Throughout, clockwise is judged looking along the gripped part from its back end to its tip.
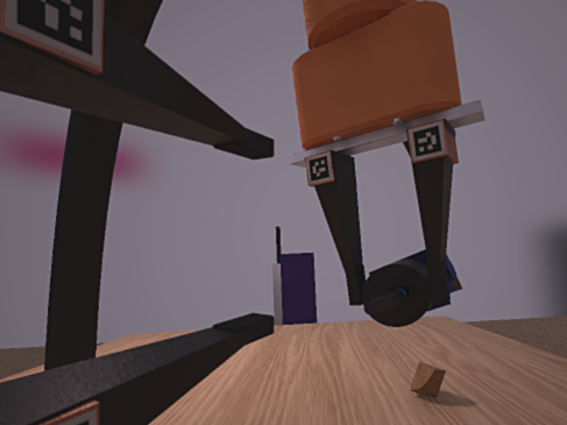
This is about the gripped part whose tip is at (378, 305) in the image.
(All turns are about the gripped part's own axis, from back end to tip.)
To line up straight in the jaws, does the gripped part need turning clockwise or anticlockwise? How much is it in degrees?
17.0 degrees anticlockwise
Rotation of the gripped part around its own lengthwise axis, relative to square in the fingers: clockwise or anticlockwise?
Clockwise
